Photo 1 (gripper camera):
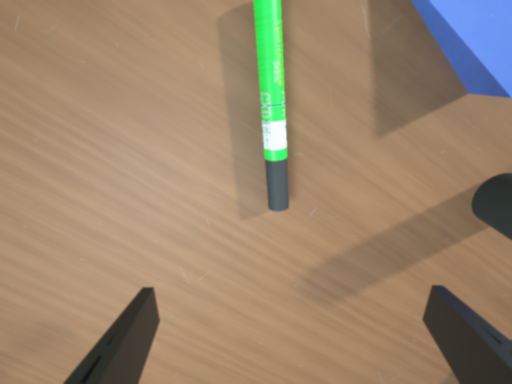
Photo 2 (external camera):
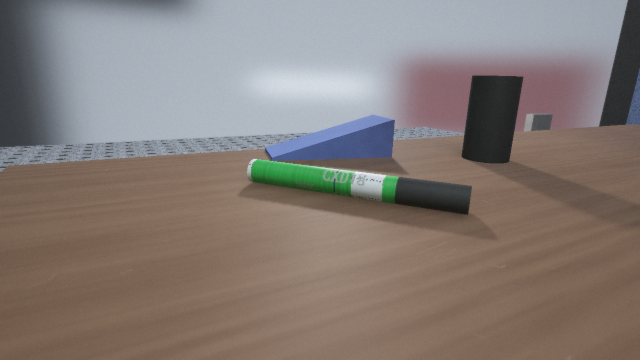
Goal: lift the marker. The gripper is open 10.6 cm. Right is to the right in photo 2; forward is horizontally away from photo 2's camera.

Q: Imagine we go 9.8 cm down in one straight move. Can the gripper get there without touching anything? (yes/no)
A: yes
